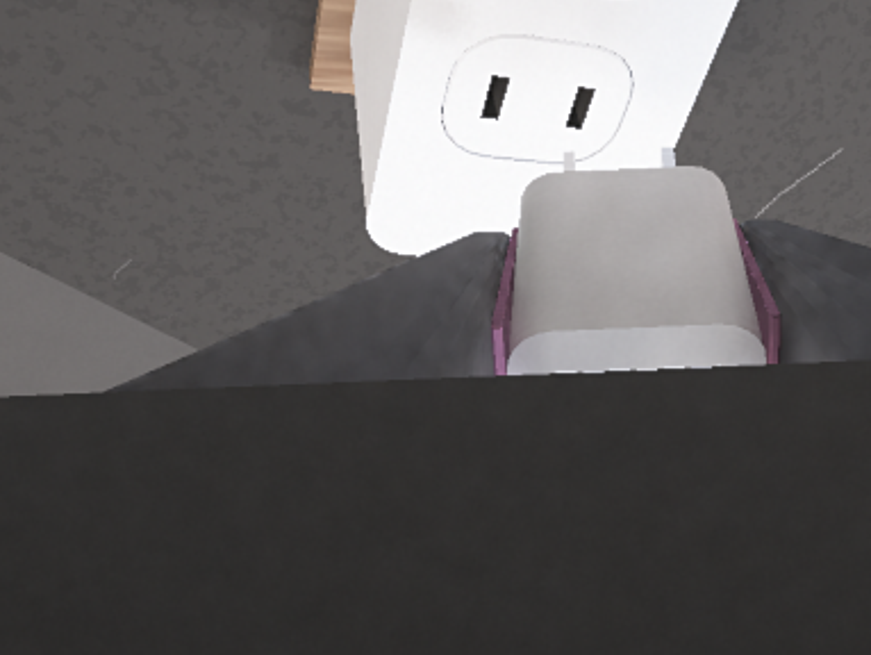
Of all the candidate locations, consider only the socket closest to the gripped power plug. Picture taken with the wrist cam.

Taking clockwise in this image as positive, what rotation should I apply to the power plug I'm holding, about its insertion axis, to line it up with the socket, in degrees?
+18°

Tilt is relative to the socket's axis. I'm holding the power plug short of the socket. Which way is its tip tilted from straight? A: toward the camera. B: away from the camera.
B

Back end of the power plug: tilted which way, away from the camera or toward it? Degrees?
Toward the camera, 16°

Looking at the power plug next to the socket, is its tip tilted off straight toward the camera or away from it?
Its tip is tilted off away from the camera.

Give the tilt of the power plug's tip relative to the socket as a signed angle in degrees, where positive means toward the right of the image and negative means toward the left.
+7°

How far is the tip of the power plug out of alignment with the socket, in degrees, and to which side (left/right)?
7 degrees, right

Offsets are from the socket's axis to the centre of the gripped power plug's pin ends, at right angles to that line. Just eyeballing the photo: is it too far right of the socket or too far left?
It's too far right.
